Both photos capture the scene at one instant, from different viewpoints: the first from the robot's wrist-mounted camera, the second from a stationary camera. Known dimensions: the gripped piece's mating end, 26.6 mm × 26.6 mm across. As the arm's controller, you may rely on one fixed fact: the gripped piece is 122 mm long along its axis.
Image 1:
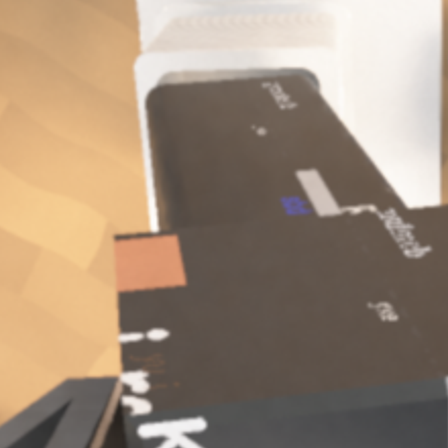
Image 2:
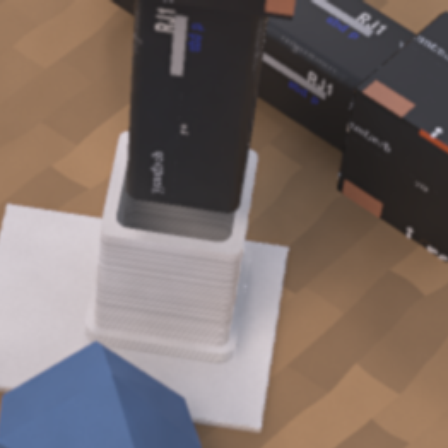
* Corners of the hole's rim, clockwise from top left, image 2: (131, 140), (244, 158), (230, 244), (113, 226)
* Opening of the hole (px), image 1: (242, 150)
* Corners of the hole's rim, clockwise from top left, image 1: (153, 71), (319, 66), (326, 225), (169, 229)
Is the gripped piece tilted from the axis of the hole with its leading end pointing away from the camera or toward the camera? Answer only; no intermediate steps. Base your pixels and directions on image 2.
Away
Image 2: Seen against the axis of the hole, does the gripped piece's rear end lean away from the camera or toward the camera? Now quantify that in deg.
Toward, 11°
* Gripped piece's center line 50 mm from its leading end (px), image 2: (201, 33)
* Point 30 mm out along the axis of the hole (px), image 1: (225, 205)
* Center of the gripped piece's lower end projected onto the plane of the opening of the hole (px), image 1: (241, 142)
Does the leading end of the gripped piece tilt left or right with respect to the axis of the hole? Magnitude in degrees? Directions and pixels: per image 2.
Right, 1°
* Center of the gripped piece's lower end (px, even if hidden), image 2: (189, 158)
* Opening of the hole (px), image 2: (180, 191)
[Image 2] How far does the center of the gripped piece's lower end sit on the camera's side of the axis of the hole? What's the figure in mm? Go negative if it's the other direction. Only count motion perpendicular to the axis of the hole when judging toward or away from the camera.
0
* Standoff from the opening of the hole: 12 mm
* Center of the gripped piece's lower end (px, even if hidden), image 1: (235, 161)
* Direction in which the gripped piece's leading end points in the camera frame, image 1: [-0.20, -0.40, 0.89]
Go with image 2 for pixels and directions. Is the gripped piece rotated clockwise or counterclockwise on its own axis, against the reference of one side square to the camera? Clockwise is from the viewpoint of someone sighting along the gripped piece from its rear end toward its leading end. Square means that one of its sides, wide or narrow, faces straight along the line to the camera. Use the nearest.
Clockwise
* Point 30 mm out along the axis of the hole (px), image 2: (190, 101)
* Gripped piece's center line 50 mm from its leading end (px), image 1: (278, 270)
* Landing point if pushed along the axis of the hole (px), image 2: (185, 192)
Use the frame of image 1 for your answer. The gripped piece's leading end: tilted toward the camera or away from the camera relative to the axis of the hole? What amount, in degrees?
Away, 4°
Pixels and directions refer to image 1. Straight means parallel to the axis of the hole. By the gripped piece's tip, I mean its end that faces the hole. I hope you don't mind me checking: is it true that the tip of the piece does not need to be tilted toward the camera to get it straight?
No
